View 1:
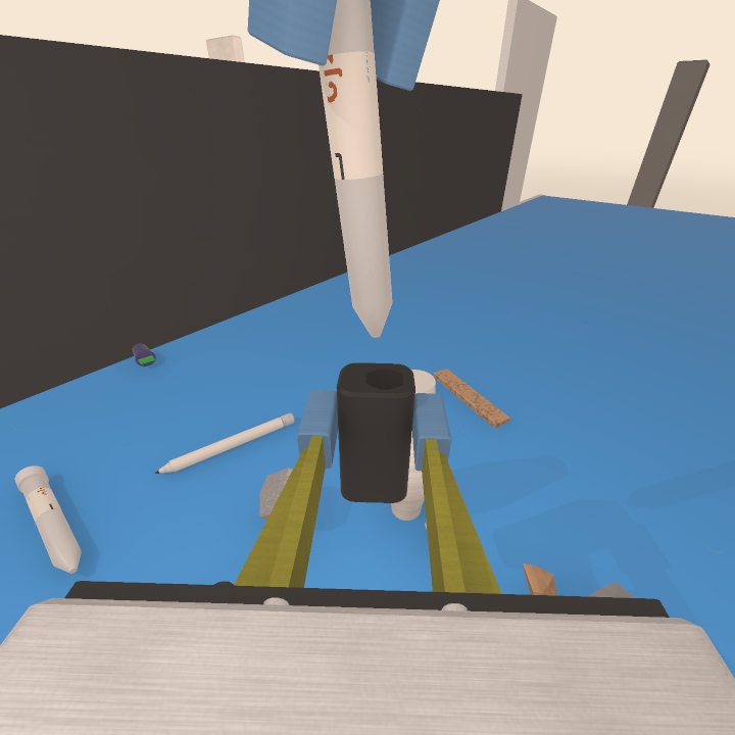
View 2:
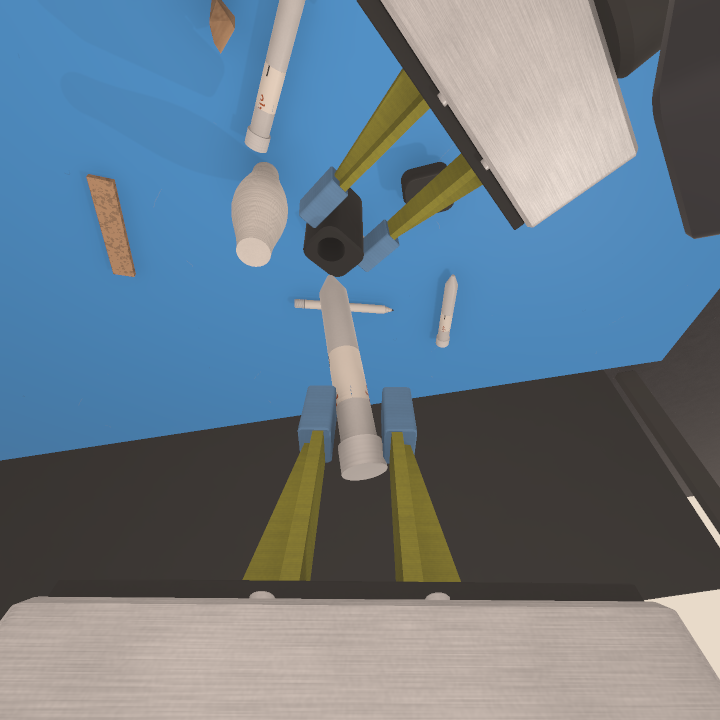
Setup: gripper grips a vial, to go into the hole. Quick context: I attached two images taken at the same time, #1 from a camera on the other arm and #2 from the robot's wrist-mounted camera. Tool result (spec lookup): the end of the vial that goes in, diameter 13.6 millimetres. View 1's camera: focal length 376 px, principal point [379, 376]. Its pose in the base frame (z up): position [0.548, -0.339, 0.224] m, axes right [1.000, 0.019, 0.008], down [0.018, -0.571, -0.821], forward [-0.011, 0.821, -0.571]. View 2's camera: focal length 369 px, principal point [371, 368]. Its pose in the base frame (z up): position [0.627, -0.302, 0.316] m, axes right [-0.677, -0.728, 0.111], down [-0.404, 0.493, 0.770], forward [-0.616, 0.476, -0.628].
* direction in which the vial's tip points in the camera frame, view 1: [0.09, 0.81, 0.57]
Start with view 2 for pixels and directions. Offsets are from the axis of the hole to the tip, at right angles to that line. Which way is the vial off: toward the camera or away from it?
Away from the camera, 5.3 mm.
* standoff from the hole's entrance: 15.5 mm
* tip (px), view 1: [375, 335]
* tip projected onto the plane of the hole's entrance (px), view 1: [375, 373]
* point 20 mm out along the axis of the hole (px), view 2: [329, 275]
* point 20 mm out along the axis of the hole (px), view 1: [386, 328]
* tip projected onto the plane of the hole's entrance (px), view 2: [331, 258]
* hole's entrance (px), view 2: [331, 249]
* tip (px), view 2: [330, 277]
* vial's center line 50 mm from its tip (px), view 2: [343, 354]
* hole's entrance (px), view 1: [384, 378]
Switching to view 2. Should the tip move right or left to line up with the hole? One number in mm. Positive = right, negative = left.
-0.3
